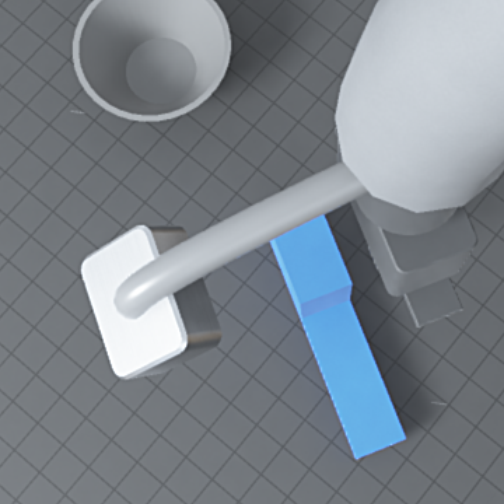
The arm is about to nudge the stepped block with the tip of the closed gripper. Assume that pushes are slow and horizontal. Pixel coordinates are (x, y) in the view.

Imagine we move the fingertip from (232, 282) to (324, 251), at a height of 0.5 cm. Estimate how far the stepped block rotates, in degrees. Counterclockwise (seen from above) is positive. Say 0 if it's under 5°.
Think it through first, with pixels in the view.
In the view, it goes mostly right.
The center of mass is at (319, 290). Projected to the push's height, it's at (319, 297).
The push's line passes above the center of mass.
Pushing right, above the center of mass, turns it clockwise.
Answer: -14
